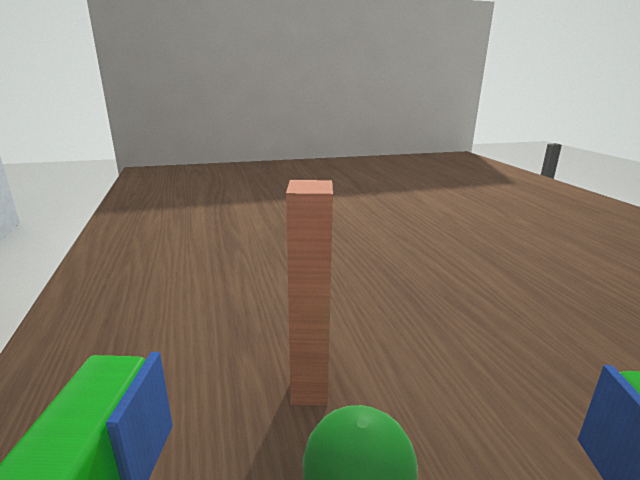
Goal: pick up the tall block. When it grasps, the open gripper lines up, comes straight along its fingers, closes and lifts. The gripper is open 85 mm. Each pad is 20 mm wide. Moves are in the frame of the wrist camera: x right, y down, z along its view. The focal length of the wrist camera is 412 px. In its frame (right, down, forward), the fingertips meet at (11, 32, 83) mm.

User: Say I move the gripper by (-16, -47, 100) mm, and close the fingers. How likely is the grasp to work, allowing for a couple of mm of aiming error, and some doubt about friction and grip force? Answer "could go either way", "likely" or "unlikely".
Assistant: could go either way

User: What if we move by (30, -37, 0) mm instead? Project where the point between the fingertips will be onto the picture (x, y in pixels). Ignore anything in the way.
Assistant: (523, 212)

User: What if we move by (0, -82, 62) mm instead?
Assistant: (351, 97)
